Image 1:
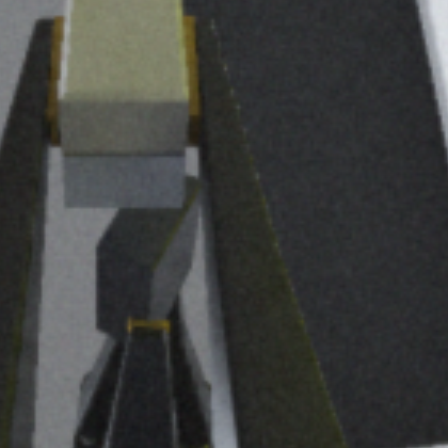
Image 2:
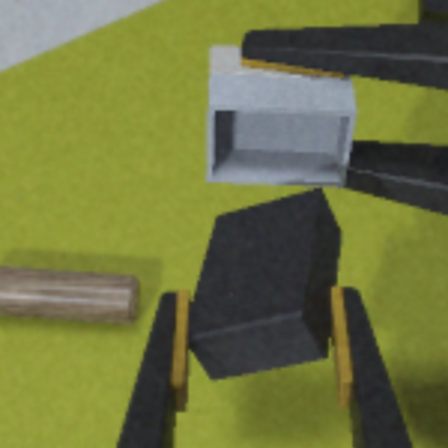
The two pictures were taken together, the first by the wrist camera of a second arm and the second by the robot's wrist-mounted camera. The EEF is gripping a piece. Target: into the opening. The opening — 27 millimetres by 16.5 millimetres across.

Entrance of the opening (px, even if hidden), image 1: [123, 142]
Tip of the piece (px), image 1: [151, 211]
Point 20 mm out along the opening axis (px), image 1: [123, 219]
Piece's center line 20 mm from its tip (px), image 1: [147, 265]
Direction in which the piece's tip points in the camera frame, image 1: [0.02, -0.67, -0.74]
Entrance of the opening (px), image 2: [279, 147]
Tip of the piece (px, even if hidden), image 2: [279, 222]
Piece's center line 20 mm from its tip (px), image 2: [265, 291]
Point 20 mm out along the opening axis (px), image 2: [282, 209]
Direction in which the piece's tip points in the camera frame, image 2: [0.14, -0.69, 0.71]
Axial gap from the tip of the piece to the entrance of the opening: 17.6 mm
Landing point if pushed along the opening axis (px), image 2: [277, 168]
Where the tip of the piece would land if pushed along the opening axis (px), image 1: [153, 142]
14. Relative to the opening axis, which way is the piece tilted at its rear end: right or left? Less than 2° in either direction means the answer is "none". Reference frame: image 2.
Left
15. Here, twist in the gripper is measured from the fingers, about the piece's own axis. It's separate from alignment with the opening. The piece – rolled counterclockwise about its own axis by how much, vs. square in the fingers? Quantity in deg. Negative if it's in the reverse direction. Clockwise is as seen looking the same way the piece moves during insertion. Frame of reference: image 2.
23
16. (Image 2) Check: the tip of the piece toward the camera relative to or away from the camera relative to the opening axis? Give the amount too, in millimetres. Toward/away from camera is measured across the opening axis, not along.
5.1 mm away
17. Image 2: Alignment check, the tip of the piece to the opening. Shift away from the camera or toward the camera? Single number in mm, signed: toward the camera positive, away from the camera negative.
5.1
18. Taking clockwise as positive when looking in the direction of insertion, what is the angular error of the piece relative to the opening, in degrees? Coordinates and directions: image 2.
-28°
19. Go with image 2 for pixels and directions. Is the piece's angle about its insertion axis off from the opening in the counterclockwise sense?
Yes.
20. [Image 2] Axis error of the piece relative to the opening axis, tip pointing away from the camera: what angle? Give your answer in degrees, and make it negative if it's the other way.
2
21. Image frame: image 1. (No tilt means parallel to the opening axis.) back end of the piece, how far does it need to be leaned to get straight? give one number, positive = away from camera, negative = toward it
-9°
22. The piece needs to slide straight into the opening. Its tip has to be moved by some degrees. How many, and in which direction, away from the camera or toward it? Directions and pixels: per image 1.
9 degrees, away from the camera.
